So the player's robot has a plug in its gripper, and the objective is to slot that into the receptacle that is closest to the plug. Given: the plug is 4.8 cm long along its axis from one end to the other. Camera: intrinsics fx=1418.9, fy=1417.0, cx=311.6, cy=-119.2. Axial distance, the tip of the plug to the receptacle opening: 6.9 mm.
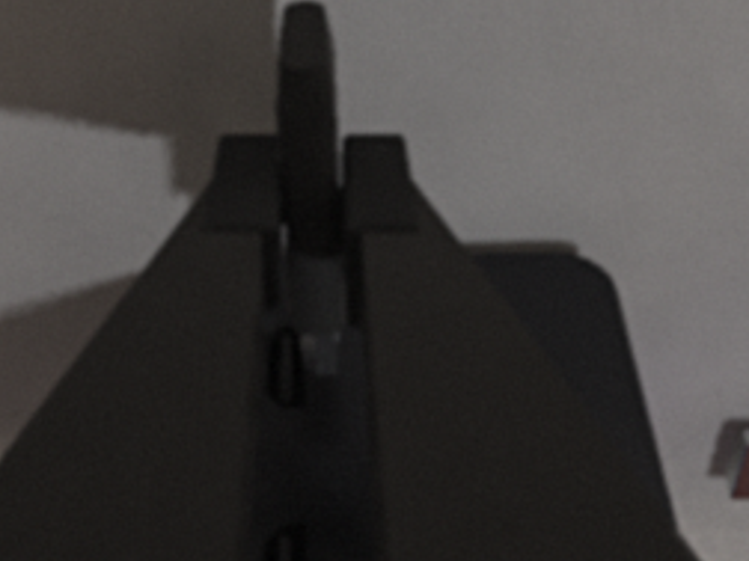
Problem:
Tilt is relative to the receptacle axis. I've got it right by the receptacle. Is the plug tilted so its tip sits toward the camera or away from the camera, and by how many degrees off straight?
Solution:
Tip toward the camera, 3.4°
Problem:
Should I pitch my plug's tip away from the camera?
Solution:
Yes.
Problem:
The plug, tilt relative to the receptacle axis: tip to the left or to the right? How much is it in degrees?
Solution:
right, 1.1°
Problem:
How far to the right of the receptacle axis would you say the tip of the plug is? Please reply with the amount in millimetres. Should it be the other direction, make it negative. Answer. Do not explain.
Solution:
5
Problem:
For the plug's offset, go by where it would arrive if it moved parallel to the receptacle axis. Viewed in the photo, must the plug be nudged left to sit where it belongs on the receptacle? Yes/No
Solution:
Yes
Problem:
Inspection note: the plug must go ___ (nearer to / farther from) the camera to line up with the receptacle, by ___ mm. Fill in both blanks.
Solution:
Farther from, 2 mm
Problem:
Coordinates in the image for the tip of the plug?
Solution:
[320, 335]
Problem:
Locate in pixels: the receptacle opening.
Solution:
[286, 364]
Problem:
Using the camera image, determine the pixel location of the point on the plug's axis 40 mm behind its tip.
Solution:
[306, 88]
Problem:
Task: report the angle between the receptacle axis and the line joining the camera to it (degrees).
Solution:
40.7°
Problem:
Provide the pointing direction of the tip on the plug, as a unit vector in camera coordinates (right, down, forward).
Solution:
[0.04, 0.89, 0.46]
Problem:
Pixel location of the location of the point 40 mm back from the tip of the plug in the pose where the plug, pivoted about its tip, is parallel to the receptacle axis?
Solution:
[313, 100]
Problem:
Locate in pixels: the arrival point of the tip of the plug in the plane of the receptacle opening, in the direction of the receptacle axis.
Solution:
[321, 371]
